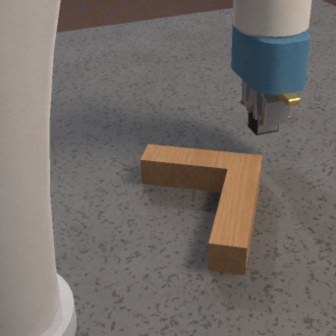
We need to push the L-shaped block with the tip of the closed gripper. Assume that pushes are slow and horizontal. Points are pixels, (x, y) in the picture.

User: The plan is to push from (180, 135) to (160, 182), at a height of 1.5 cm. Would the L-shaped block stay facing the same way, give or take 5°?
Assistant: No
